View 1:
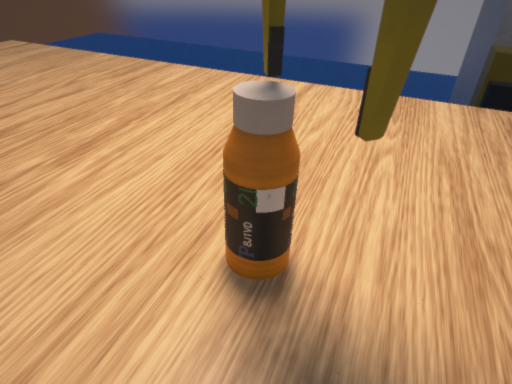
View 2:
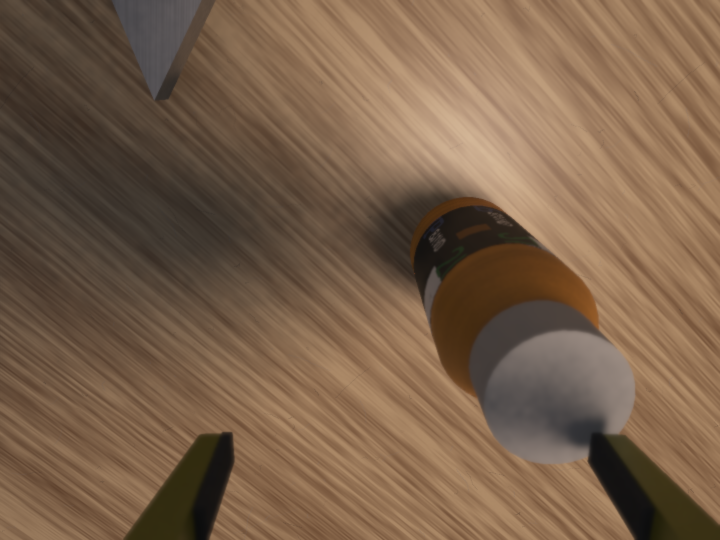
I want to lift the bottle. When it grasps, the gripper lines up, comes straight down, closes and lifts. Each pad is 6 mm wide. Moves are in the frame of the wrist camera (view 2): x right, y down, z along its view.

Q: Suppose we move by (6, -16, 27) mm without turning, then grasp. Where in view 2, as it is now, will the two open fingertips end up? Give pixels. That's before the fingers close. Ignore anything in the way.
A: (284, 341) and (568, 342)

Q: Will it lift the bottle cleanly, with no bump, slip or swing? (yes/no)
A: no

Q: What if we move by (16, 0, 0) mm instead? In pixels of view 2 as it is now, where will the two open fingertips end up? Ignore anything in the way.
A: (323, 445) and (677, 446)
